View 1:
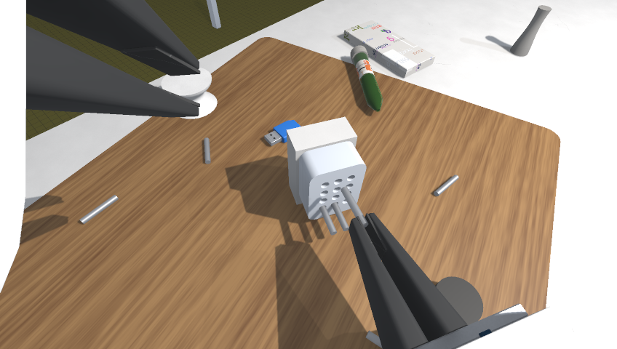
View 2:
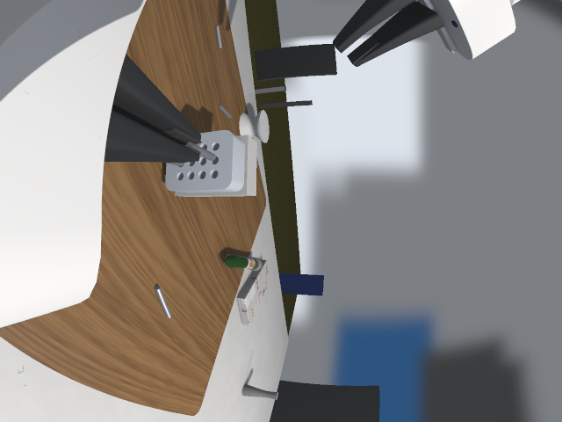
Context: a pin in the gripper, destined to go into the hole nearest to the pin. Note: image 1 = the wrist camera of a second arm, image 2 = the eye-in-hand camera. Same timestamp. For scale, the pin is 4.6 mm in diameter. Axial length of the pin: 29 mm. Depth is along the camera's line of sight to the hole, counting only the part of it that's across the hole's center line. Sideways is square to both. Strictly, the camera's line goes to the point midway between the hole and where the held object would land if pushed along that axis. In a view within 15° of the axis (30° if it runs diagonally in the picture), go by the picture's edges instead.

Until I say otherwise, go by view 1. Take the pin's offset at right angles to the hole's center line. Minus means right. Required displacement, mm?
1.2 mm
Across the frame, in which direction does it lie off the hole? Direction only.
right
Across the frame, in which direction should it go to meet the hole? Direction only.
left
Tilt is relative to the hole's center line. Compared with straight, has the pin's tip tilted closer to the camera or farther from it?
Farther from the camera.
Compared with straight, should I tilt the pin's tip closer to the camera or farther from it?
Closer to the camera.
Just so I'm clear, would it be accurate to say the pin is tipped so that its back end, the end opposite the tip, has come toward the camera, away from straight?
Yes
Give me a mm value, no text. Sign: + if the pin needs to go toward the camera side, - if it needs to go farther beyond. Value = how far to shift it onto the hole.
-2.8
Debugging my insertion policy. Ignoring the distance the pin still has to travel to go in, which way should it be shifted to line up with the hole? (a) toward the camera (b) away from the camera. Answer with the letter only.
b
